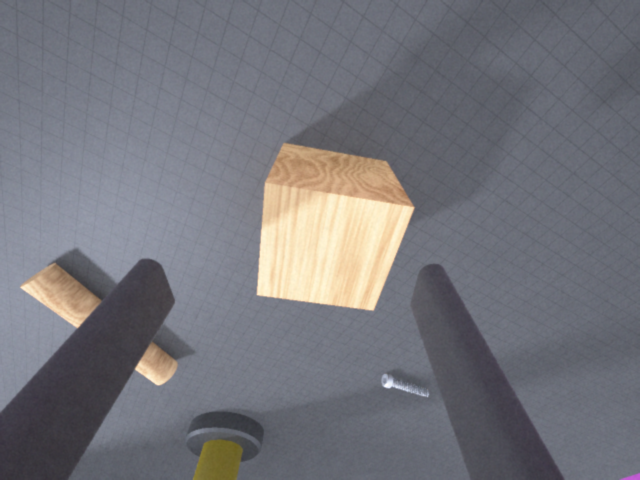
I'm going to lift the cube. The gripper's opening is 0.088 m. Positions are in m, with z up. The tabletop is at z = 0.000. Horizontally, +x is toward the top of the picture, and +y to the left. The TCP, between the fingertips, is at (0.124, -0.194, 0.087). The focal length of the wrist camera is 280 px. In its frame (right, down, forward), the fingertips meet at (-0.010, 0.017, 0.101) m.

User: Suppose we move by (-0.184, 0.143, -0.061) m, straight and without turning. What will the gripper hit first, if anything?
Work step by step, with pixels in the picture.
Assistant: Path of the gripper's tip: (291, 286) to (151, 391)
Height above the table: 0.087 m to 0.026 m
Nothing is in the way.
Answer: Nothing
